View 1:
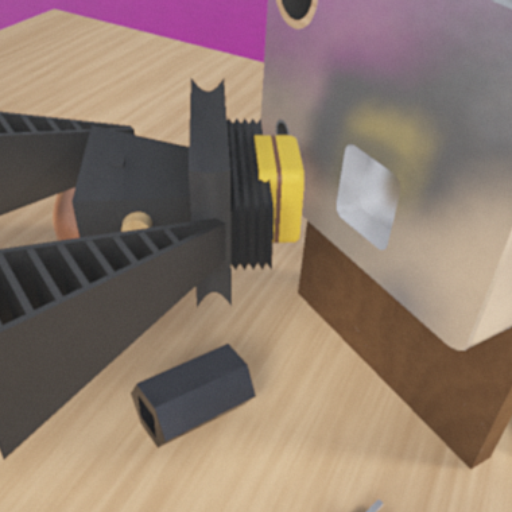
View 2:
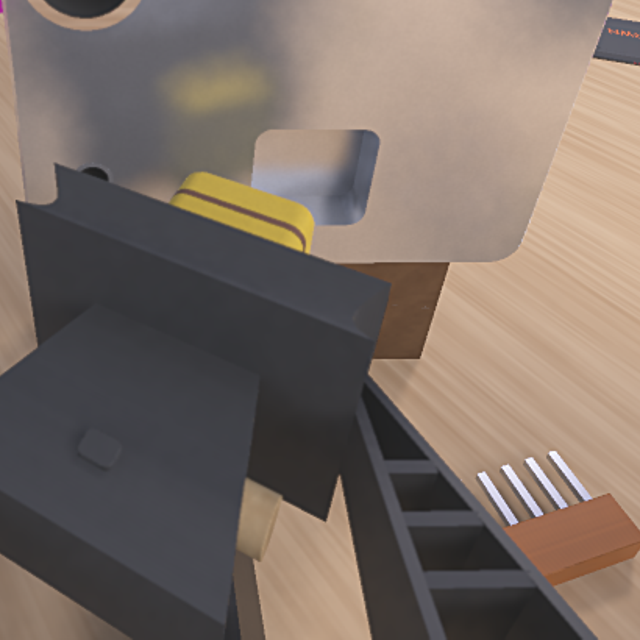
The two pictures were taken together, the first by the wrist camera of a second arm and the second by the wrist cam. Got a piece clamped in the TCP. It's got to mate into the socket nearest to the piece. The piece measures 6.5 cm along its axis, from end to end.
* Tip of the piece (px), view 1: (297, 189)
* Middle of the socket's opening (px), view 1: (366, 197)
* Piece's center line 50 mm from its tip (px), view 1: (138, 190)
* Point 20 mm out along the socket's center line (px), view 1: (315, 213)
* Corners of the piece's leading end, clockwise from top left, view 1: (295, 134), (304, 175), (299, 244), (291, 201)
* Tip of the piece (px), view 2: (246, 234)
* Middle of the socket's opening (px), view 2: (312, 179)
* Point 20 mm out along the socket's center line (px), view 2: (332, 244)
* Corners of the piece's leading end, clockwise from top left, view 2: (192, 167), (314, 208), (299, 299), (189, 256)
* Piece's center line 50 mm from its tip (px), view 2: (120, 456)
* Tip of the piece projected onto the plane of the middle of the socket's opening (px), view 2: (238, 186)
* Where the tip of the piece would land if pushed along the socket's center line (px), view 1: (334, 178)

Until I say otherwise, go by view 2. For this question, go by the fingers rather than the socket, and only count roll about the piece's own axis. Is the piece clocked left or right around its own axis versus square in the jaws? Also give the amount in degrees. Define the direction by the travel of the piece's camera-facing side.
Left, 1°

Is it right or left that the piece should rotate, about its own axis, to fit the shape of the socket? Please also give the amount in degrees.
0°

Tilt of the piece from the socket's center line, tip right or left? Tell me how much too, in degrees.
Right, 28°
